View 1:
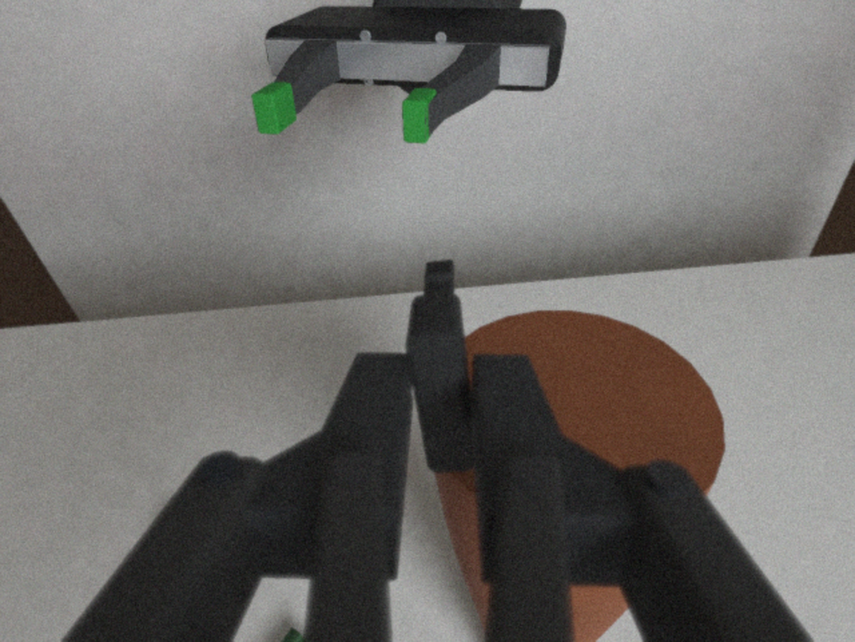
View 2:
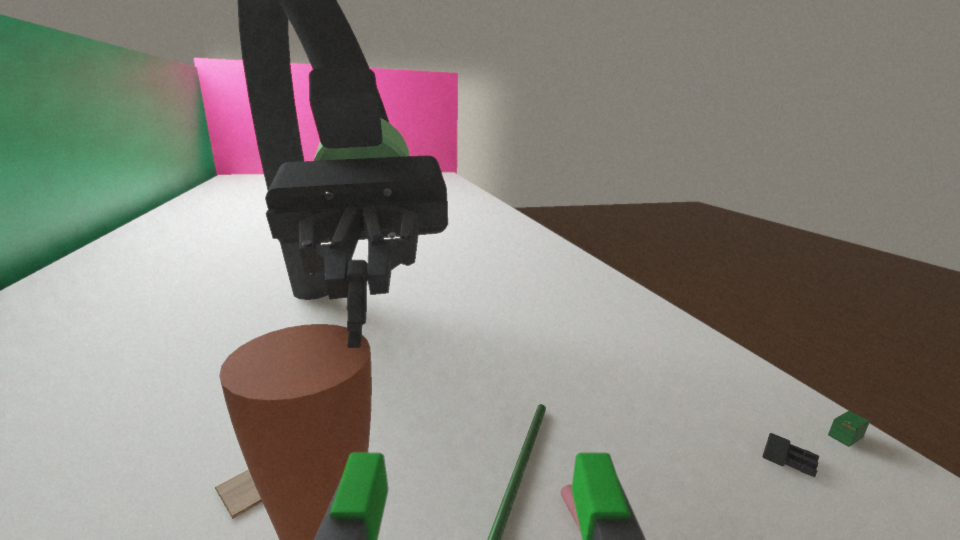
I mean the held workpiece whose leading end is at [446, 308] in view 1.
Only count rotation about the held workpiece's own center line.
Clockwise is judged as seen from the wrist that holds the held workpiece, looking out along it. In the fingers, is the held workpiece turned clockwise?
No
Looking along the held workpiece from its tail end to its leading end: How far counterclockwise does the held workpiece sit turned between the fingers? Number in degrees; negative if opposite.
7
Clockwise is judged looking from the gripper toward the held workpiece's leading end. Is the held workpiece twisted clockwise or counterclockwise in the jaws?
Counterclockwise
